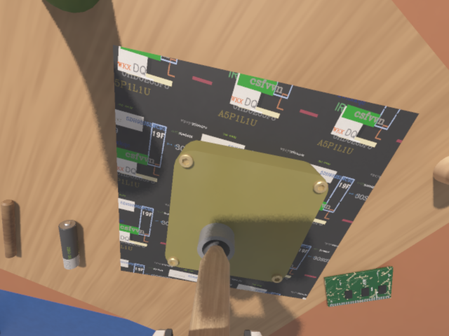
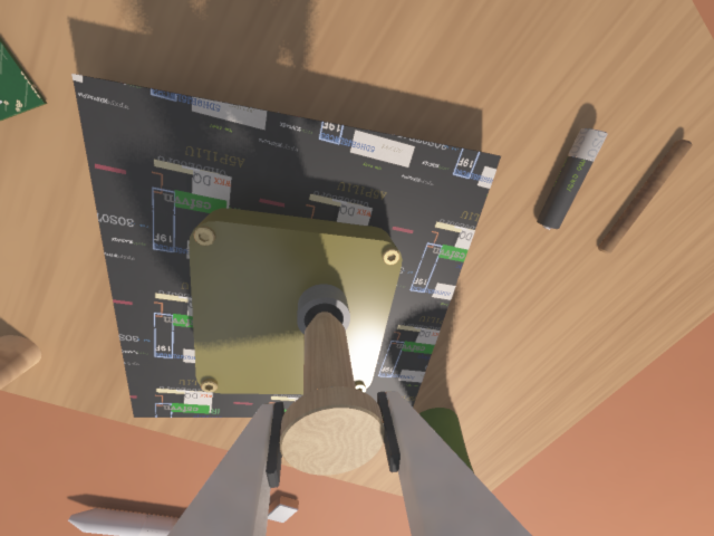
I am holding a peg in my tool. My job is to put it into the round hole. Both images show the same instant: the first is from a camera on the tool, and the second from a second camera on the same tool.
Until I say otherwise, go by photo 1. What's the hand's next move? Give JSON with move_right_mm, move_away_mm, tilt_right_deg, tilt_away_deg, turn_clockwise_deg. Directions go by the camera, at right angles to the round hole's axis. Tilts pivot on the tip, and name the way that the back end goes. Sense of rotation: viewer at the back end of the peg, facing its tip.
{"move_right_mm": 0.0, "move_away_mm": 0.0, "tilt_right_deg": 0, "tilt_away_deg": 0, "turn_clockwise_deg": 0}
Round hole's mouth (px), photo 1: (215, 250)
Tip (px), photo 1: (215, 250)
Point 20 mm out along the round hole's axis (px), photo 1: (212, 287)
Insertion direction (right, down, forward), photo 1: [0.03, -0.42, 0.91]
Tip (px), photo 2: (324, 320)
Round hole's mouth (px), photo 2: (324, 320)
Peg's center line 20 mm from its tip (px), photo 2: (327, 357)
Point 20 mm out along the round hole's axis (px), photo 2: (327, 357)
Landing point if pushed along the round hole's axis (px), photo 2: (324, 320)
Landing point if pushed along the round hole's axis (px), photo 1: (215, 250)
